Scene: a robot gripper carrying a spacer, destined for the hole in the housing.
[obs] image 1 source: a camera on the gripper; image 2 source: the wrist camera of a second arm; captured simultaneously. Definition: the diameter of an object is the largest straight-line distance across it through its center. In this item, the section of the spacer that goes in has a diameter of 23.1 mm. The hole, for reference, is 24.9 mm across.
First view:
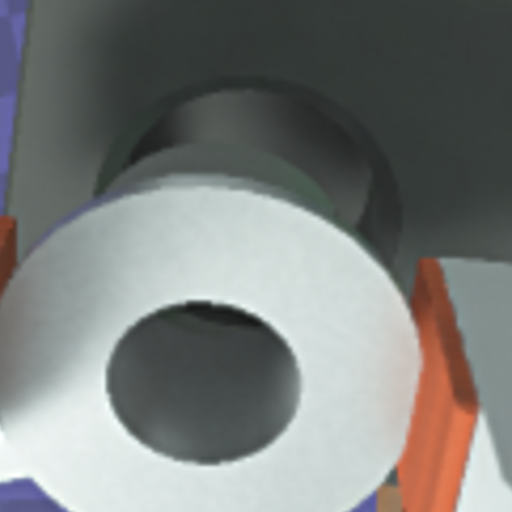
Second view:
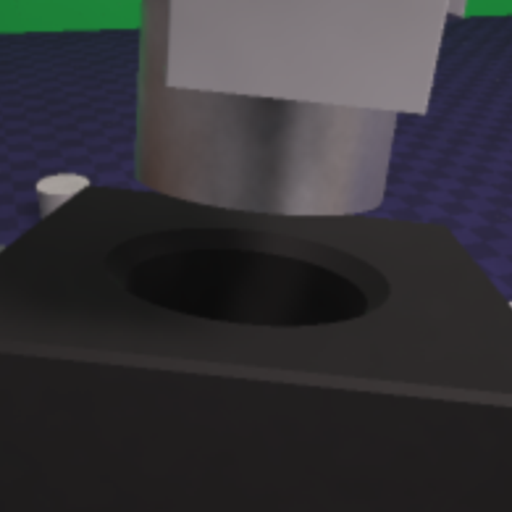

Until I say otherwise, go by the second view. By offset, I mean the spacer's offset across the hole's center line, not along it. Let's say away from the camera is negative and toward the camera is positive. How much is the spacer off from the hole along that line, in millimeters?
+2.4 mm
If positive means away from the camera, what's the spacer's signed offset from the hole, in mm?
-2.4 mm
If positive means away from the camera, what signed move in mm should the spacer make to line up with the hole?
+2.4 mm
